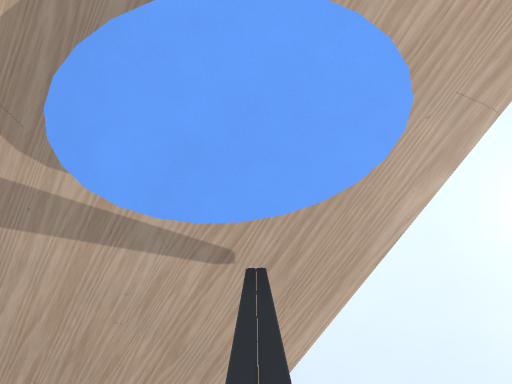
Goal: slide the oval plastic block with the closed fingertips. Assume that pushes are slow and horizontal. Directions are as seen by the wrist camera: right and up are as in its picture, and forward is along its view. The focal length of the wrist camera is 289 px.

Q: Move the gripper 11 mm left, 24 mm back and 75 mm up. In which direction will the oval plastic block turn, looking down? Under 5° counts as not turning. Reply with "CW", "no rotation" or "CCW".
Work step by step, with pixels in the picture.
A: The push goes from [256, 273] to [230, 118].
In the picture, it goes mostly up.
The center of mass is at [229, 117].
The push's line passes through the center of mass.
Pushing up, through the center of mass, slides it with almost no turn.
Answer: no rotation

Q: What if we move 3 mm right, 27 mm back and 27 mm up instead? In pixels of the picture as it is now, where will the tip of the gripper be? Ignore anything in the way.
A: [264, 227]
